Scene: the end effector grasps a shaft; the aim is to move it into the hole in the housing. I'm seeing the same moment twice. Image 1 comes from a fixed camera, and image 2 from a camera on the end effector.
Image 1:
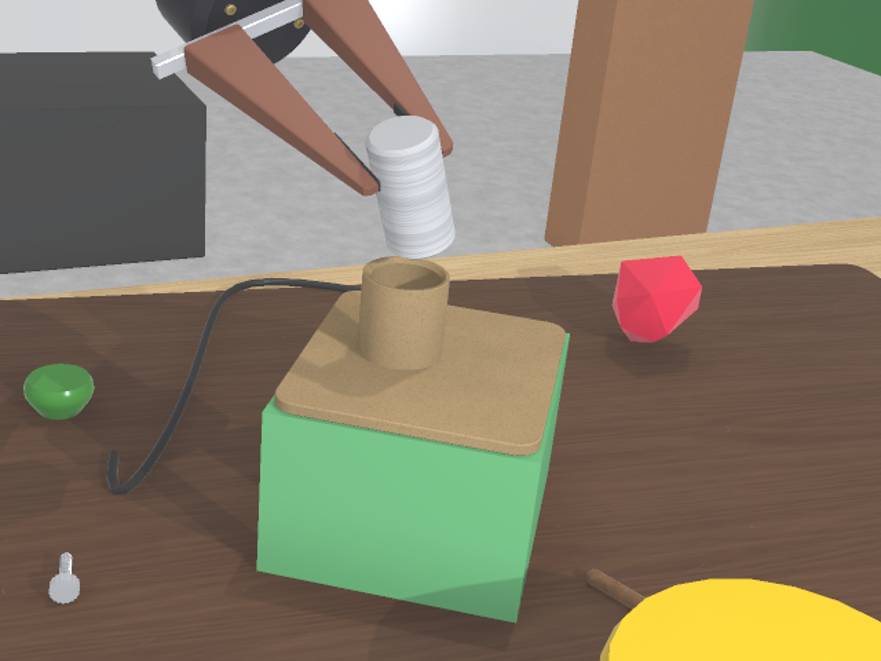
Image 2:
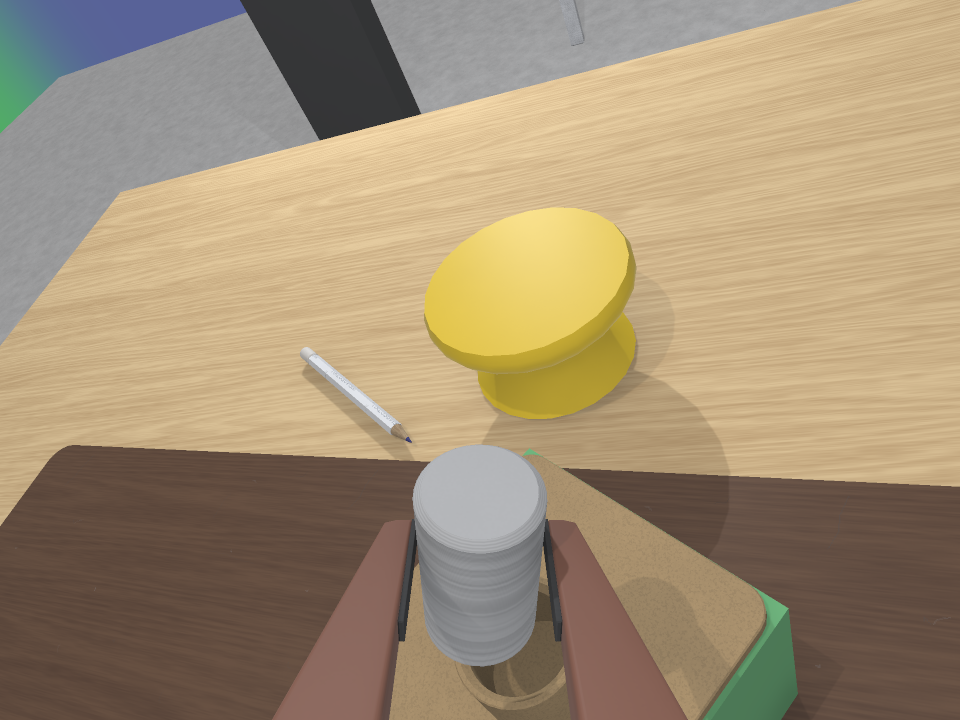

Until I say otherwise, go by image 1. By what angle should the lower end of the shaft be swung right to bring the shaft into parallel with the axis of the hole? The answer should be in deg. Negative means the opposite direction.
-13.2
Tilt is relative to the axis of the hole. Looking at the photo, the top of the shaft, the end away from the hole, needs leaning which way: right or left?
right
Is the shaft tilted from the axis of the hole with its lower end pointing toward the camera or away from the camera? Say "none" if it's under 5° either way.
Away
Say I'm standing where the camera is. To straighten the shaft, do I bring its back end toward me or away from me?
Away
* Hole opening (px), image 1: (406,272)
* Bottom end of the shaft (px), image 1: (421,241)
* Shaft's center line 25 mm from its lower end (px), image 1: (412,193)
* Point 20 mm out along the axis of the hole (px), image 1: (410,230)
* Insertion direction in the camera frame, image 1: [-0.10, 0.90, 0.43]
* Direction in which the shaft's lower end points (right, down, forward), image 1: [0.14, 0.75, 0.65]
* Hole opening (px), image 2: (515,637)
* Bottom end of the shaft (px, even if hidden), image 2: (479,615)
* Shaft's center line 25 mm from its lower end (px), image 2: (479,564)
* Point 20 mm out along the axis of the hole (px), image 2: (492,608)
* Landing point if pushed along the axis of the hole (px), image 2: (497,636)
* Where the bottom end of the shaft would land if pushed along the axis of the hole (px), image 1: (418,271)
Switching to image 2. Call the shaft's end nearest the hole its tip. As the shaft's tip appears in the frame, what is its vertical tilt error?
Tip tilted down
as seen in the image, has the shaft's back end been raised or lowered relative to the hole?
it's been raised.
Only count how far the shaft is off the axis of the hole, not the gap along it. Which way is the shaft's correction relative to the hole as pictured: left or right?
Right
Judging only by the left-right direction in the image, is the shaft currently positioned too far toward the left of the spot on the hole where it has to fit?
Yes
